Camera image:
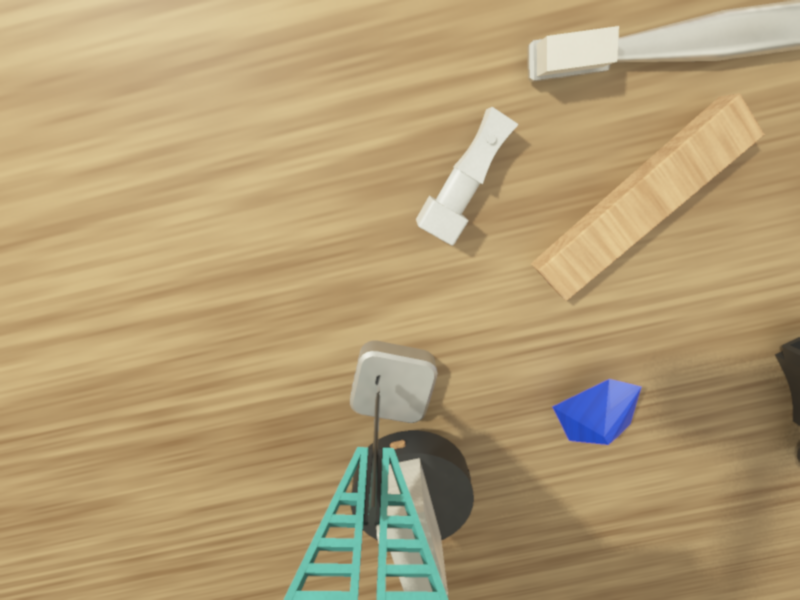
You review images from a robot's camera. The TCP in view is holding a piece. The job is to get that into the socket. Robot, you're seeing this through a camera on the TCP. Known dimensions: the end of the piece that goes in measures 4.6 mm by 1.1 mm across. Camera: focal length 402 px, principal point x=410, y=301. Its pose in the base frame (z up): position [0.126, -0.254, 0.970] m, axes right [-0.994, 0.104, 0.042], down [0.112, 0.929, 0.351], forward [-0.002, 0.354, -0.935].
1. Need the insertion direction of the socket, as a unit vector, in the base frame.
[0.00, 0.00, -1.00]
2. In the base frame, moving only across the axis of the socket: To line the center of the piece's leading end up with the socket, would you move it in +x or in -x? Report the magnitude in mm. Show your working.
Move right ≈ -0.5 mm, along [-0.98, 0.19, 0.00]
Move away from the camera ≈ 2.4 mm, along [0.19, 0.98, 0.00]
x: -0.5 × -0.98 + 2.4 × 0.19 = 0.9 mm
=> +x, 0.9 mm
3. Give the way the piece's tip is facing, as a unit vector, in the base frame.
[0.01, 0.00, -1.00]
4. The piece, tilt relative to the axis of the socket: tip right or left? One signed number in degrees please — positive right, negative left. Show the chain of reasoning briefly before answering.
Tip at x=378, y=388
50 mm back along its center line: x=373, y=496
If it were straight, that would be at x=371, y=497
The difference has a component of 1.3 px right
At about 3.93 px/mm, that's 1.3 / 3.93 = 0.3 mm
Its tail end leans asin(0.3 / 50) = 0° that way
=> 0
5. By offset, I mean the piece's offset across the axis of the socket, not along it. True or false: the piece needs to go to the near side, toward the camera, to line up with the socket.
False
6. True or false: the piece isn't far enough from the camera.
True
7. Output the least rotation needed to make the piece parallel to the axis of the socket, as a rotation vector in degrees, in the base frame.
[0, 0, 0]
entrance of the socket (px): x=377, y=380
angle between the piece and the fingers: 29°
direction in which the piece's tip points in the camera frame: [-0.05, -0.35, 0.94]
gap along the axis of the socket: 9.8 mm
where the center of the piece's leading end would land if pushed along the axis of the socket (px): x=379, y=374
